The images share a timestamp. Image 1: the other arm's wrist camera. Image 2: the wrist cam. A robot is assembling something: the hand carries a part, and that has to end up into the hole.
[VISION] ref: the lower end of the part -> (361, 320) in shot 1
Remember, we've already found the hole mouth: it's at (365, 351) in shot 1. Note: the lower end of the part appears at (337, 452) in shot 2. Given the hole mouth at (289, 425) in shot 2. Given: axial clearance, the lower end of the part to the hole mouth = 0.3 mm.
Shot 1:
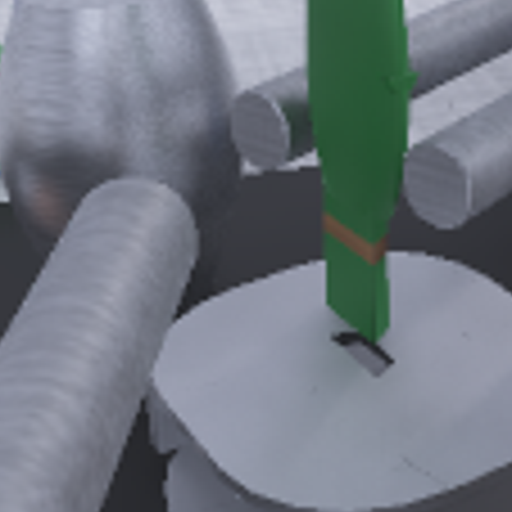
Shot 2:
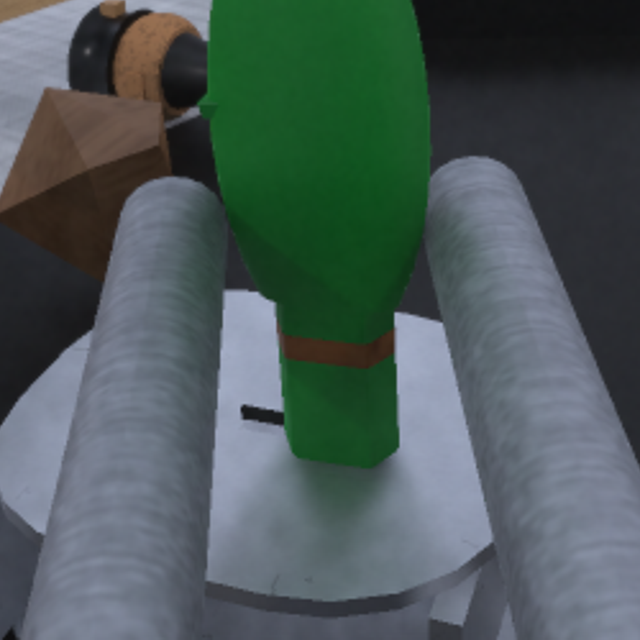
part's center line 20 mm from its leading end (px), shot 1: (358, 183)
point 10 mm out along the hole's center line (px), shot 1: (361, 281)
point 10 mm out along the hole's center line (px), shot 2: (285, 341)
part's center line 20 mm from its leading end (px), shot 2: (326, 276)
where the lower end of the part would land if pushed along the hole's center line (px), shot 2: (337, 454)
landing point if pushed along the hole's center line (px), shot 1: (361, 322)
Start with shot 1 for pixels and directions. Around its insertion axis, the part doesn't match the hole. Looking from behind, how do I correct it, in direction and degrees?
Clockwise by 3°
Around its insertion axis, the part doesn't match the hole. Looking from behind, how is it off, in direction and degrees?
Counter-clockwise by 3°
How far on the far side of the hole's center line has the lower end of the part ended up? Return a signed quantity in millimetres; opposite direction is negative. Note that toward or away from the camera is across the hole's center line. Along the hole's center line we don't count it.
7
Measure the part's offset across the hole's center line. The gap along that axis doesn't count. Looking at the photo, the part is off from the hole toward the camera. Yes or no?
No
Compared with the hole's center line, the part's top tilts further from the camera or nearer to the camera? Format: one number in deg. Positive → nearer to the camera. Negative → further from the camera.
0
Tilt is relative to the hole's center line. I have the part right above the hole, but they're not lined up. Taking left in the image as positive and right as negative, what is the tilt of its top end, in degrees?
-2°
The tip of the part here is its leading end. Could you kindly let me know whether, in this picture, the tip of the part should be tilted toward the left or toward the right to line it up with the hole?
The tip should be tilted toward the right.
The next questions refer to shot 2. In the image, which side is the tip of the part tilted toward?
Right
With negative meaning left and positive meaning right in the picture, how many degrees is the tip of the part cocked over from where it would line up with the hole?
2°
